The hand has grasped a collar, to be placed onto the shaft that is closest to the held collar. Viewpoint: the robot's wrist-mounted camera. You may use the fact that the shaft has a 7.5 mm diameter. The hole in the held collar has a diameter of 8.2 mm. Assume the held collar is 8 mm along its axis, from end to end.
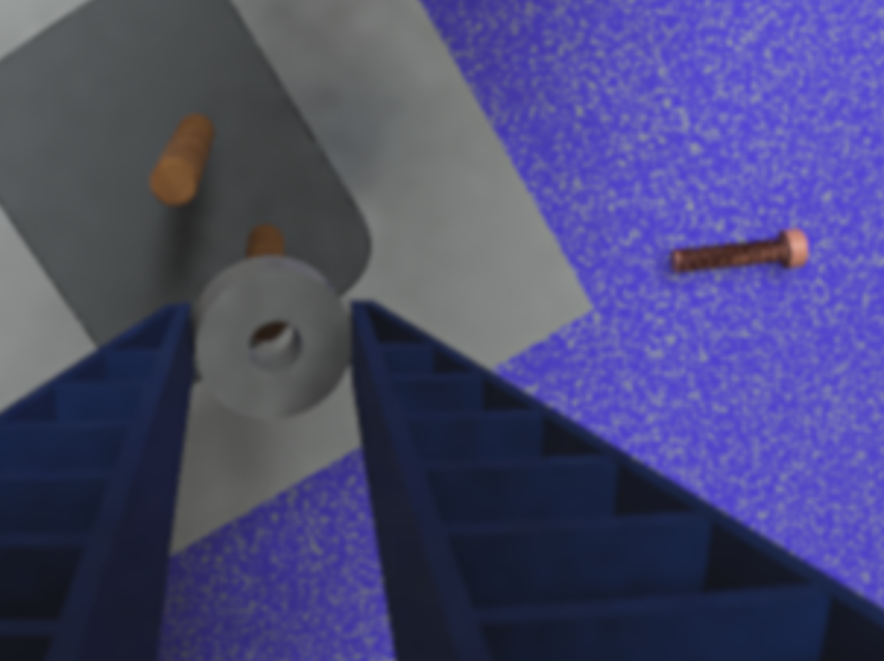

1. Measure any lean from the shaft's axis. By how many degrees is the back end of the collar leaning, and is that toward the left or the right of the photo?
9°, toward the right.
